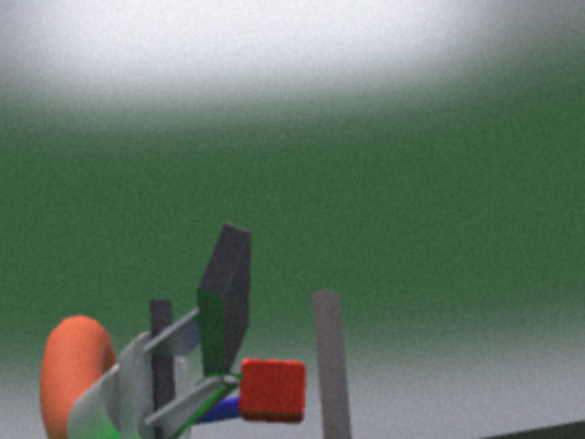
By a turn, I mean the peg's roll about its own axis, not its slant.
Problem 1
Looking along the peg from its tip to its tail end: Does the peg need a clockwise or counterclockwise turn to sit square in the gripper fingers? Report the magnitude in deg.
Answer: counterclockwise, 24°

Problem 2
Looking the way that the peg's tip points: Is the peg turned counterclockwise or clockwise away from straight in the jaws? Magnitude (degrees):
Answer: counterclockwise, 24°
